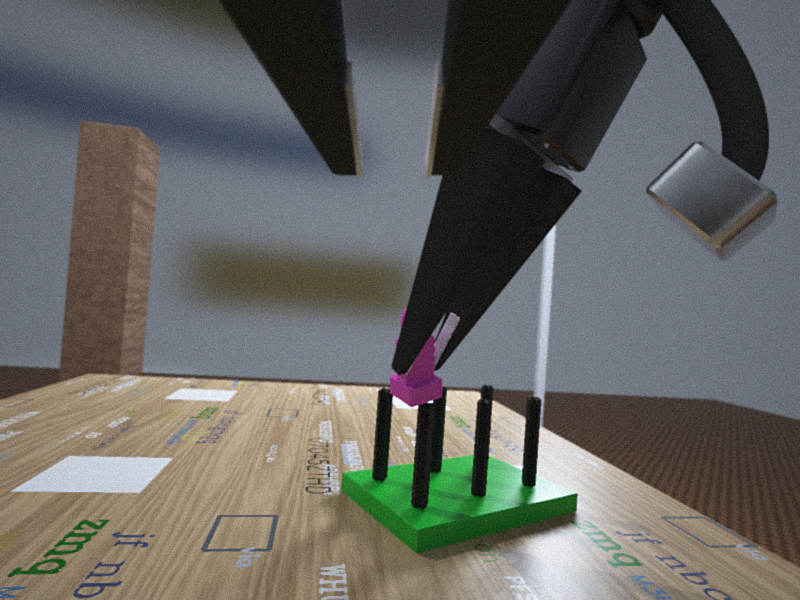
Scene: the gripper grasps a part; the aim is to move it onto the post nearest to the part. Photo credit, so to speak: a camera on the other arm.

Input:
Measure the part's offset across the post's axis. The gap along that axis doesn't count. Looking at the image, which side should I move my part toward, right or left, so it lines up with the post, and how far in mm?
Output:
Right, 6 mm

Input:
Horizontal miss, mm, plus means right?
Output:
-6 mm

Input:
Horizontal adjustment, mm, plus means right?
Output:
6 mm

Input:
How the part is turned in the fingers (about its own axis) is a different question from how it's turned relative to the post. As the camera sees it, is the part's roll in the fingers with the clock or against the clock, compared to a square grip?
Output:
with the clock

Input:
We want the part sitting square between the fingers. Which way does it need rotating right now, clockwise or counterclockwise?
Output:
It needs rotating counterclockwise, by 18°.

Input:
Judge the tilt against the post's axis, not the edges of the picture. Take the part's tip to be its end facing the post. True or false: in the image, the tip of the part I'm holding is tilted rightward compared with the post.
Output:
True

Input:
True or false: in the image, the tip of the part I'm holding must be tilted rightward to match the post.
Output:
False

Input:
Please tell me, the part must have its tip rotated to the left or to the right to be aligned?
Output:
To the left.

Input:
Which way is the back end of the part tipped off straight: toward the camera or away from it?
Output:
The back end is tipped toward the camera.
